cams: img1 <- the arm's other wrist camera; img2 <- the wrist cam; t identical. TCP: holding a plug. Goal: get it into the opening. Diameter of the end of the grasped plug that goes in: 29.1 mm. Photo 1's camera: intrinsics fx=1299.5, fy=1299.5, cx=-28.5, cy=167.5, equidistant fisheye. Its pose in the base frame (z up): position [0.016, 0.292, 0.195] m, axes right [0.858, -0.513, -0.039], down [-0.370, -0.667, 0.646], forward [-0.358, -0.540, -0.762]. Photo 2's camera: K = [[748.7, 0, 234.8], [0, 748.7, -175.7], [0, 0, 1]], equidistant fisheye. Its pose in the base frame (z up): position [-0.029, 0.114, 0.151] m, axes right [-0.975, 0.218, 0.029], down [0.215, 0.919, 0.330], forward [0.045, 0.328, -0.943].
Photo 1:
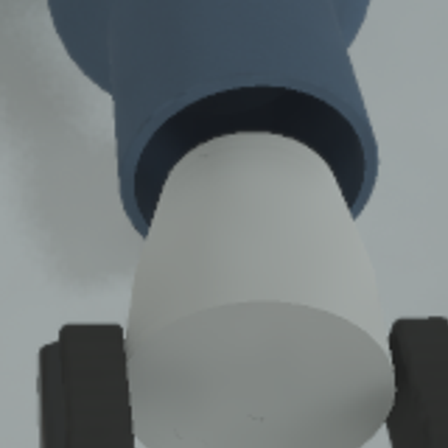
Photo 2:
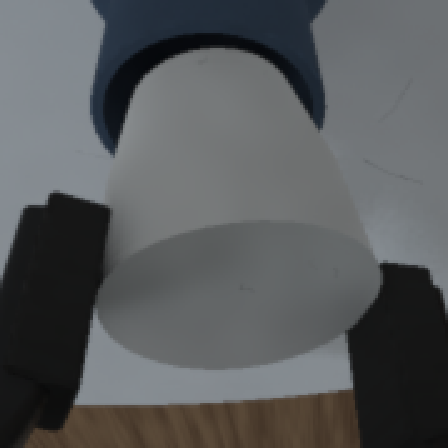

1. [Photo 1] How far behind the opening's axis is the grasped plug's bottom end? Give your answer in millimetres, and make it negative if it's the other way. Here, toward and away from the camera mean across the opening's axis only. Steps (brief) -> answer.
Photo 1: leading end at (250, 201), opening at (250, 180)
Photo 2: leading end at (212, 111), opening at (207, 116)
Let g be the gap along the axis, d the offset away from photo 1's camera, and s the offset to the right in photo 1
s ≈ -0.5 mm
In photo 1 it looks 2.7 mm out along the axis: 0.66 g + 0.75 d = 2.7
In photo 2 it looks -0.8 mm out along the axis: 0.66 g - 0.75 d - 0.02 s = -0.8
Solving: g = 1.4 mm, d = 2.3 mm
Final answer: 2.3

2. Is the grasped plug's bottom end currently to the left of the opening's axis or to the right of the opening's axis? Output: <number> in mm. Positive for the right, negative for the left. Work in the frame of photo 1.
-0.5
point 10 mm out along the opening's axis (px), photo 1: (260, 233)
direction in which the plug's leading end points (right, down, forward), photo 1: [0.13, -0.64, 0.76]
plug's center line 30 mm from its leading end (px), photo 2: (237, 286)
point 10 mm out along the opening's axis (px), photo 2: (207, 165)
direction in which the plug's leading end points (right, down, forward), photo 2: [-0.12, -0.35, 0.93]
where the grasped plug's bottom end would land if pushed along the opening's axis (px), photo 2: (212, 104)
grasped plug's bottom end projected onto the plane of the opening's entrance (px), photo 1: (248, 194)
